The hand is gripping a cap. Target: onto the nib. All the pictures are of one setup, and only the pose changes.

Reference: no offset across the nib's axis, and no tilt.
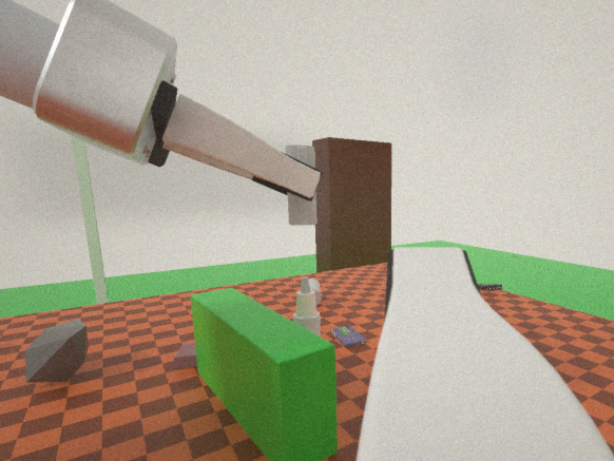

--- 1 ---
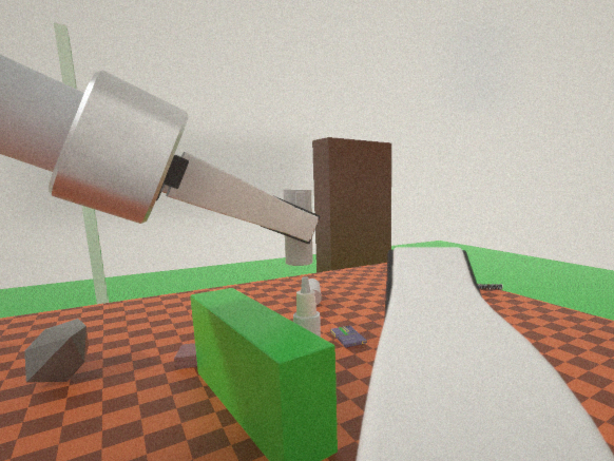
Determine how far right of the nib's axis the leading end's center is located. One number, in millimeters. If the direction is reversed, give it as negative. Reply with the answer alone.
-3.6

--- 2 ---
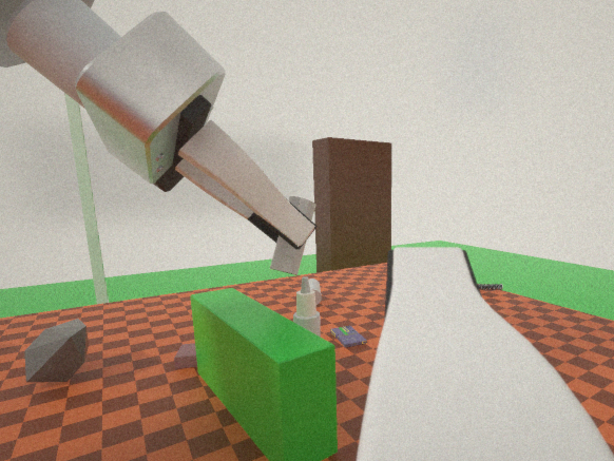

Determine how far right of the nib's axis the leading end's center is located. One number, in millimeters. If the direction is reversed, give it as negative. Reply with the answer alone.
-14.3

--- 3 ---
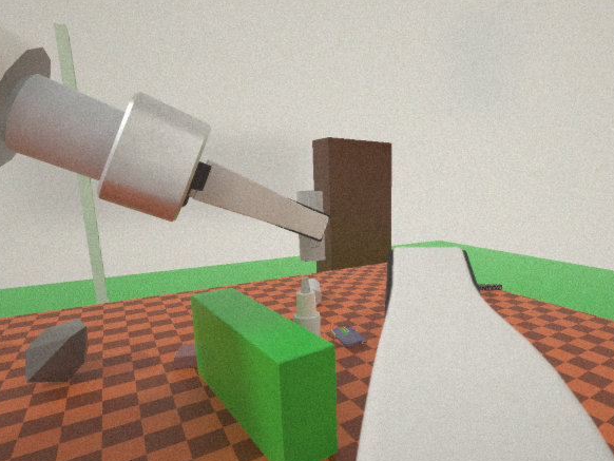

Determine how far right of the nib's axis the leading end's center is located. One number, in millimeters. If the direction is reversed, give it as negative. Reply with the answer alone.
5.9

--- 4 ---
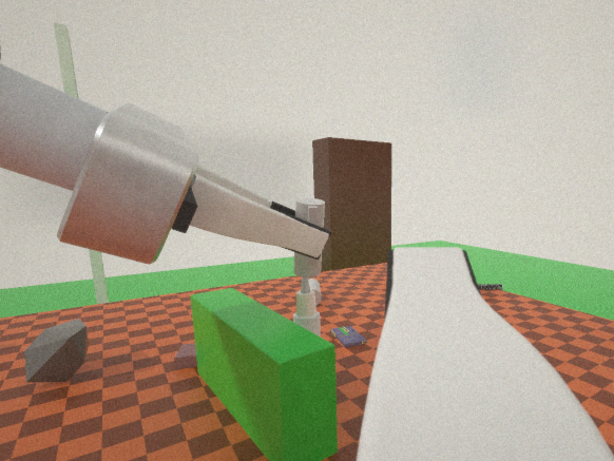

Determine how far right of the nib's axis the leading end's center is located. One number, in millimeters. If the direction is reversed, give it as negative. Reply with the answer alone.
1.7

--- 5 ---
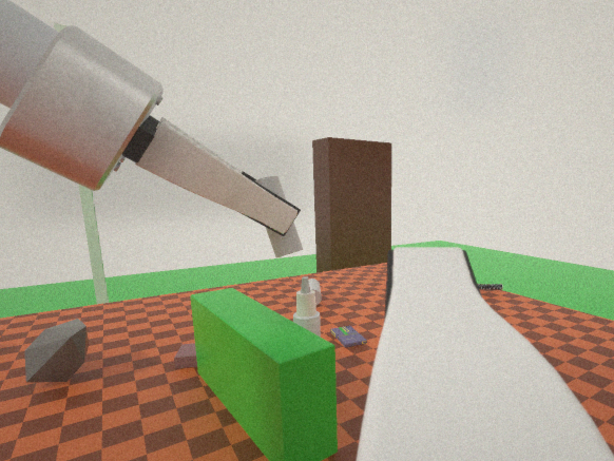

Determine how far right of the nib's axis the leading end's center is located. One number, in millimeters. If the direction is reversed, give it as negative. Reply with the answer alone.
-9.5

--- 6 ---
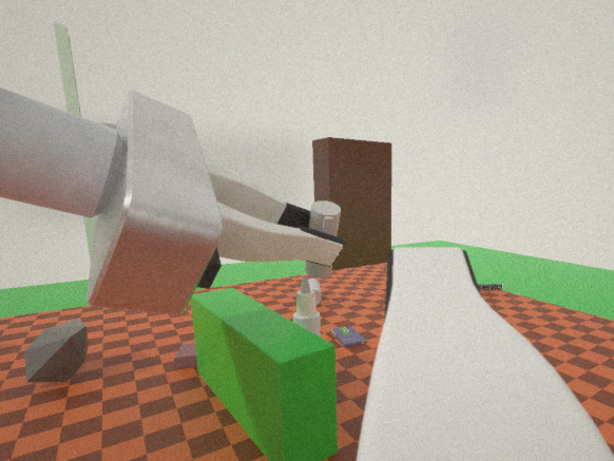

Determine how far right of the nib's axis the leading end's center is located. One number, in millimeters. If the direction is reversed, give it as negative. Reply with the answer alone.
9.3
